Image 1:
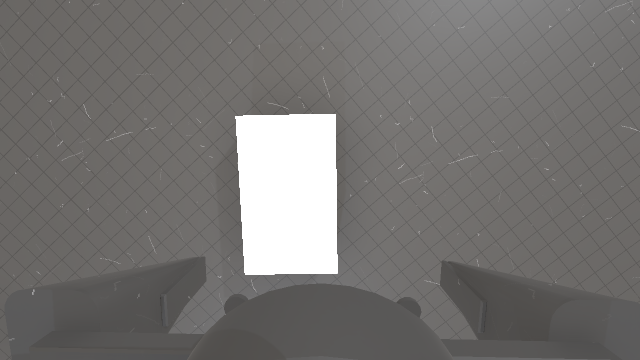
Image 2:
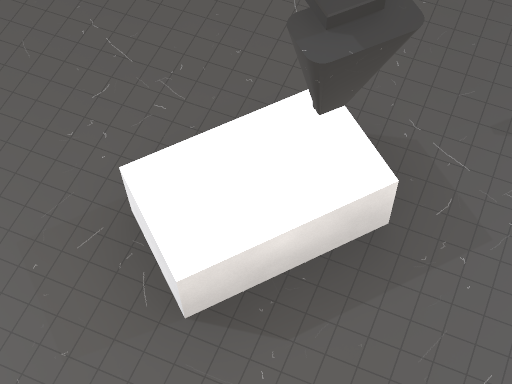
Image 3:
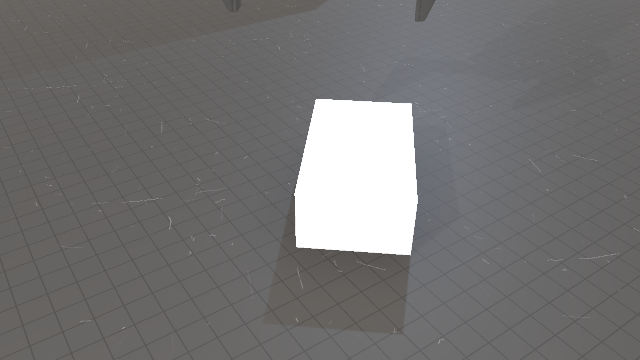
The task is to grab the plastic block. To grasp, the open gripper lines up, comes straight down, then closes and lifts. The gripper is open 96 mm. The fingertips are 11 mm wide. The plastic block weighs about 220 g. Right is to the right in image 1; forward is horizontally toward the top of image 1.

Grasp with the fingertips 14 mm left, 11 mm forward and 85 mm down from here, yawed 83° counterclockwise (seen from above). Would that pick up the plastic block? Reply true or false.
false
